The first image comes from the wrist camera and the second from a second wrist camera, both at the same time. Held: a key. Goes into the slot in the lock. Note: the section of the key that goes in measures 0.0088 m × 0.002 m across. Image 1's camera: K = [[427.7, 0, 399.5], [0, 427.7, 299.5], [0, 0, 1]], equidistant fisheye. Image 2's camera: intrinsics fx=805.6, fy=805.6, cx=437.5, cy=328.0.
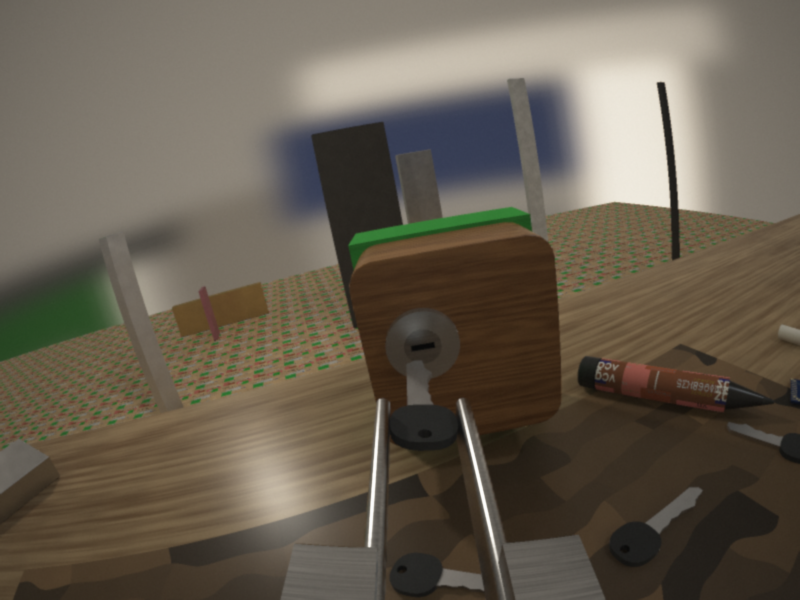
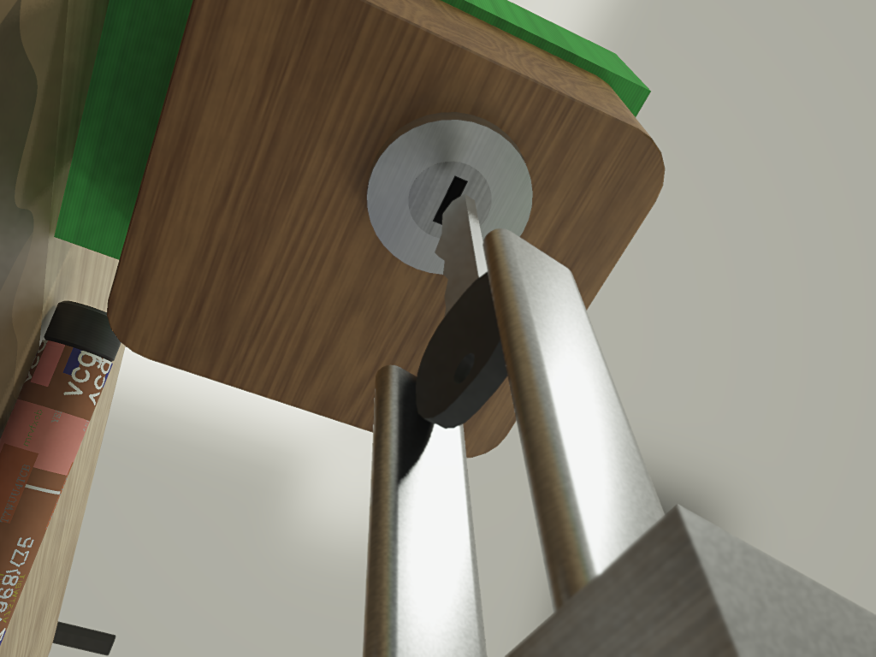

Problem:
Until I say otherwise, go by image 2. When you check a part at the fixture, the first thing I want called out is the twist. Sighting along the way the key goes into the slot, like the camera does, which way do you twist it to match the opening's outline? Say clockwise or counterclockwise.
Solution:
counterclockwise
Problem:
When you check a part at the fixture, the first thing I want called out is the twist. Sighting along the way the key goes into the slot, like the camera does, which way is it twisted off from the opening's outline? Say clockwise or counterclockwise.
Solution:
clockwise
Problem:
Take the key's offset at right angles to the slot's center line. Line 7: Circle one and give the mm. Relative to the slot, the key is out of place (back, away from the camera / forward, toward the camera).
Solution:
Forward, toward the camera, 2.8 mm
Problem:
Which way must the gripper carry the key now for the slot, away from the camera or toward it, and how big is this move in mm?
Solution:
Away from the camera, 2.8 mm.
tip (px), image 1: (418, 362)
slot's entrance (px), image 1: (422, 346)
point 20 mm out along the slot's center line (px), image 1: (425, 370)
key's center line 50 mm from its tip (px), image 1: (425, 445)
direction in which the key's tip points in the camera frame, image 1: [0.00, -0.31, 0.95]
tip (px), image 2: (452, 210)
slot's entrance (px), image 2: (450, 201)
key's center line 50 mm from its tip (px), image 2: (476, 392)
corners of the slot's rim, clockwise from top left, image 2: (454, 175), (468, 181), (445, 226), (432, 221)
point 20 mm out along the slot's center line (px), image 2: (456, 251)
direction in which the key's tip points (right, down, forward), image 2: [-0.04, -0.53, 0.85]
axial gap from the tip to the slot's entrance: 10.6 mm
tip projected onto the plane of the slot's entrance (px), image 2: (449, 186)
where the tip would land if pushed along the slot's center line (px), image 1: (417, 350)
